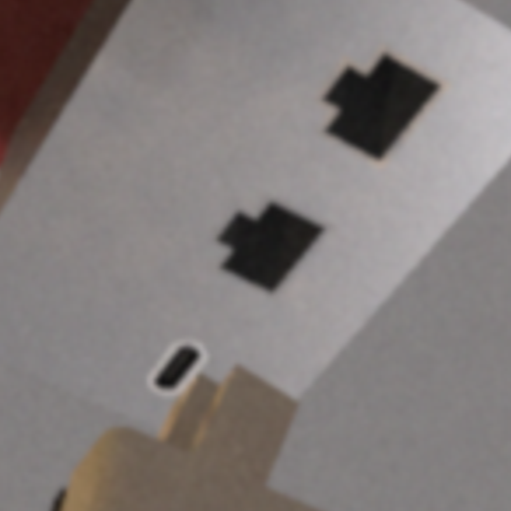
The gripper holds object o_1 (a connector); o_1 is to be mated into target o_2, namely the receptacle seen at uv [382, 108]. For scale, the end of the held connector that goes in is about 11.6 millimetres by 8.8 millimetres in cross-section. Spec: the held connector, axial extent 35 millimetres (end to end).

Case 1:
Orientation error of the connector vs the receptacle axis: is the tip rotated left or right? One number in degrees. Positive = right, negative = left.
10
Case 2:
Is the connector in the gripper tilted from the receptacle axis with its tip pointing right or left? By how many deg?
10° right
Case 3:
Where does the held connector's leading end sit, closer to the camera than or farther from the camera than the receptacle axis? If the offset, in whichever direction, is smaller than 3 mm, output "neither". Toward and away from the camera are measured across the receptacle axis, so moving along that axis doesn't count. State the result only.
Farther
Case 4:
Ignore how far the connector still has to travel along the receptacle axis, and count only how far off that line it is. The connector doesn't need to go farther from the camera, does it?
No, it doesn't.
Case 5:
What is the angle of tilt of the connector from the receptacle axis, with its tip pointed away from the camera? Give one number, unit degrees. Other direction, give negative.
4
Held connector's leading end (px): (239, 417)
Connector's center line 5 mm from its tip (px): (222, 453)
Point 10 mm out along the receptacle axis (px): (374, 169)
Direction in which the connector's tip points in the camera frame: [0.16, -0.60, 0.78]
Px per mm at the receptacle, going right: 9.9
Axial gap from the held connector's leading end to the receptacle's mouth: 3.2 cm
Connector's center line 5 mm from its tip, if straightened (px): (231, 458)
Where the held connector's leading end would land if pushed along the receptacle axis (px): (280, 195)
